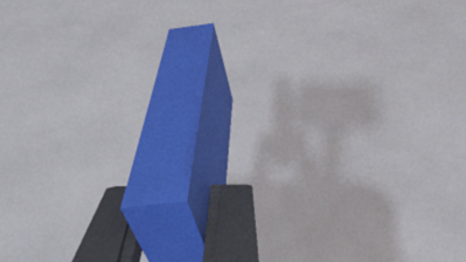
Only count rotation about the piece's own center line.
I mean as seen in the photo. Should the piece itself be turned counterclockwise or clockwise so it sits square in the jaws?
clockwise
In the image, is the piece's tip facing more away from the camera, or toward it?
away
